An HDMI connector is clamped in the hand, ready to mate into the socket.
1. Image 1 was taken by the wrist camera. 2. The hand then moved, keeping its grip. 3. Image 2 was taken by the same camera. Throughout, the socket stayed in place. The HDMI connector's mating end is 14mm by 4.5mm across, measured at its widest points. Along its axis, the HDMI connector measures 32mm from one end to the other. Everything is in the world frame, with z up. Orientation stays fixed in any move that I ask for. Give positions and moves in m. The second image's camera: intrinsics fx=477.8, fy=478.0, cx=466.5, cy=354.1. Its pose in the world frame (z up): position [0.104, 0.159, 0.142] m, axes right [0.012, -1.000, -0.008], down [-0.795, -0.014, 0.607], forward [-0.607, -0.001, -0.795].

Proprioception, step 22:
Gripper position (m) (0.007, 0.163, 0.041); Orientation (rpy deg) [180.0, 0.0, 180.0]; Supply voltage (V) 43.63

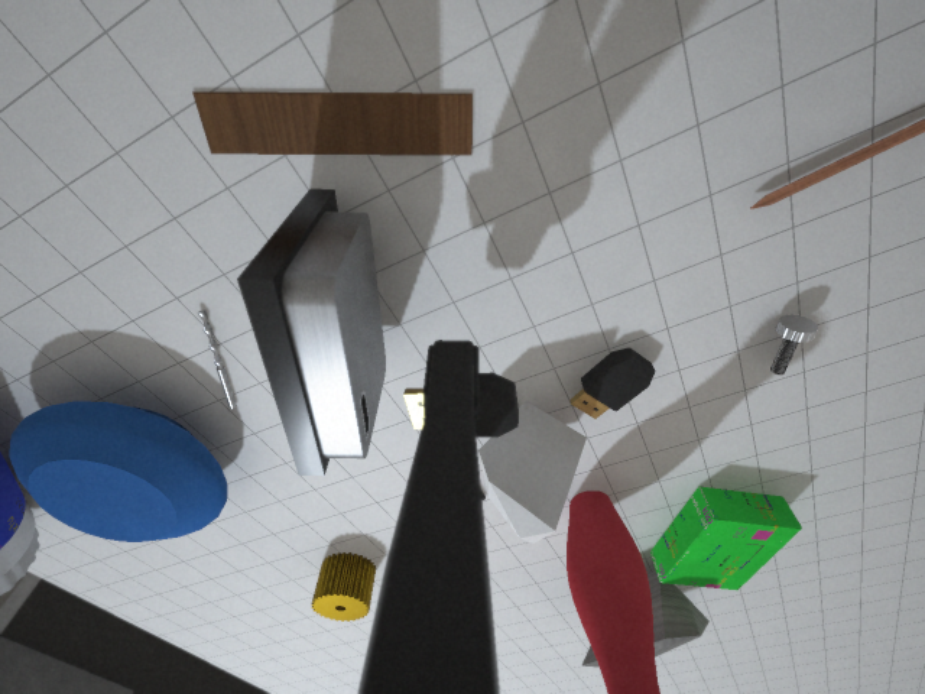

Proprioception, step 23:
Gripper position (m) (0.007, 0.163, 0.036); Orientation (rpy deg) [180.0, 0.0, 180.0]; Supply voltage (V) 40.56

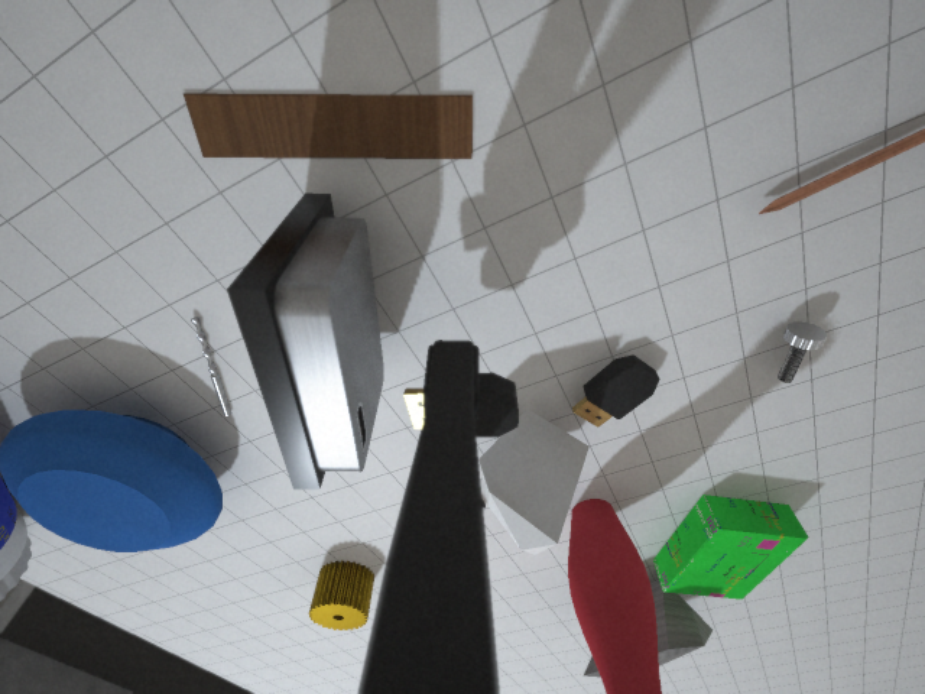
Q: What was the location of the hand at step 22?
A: (0.007, 0.163, 0.041)
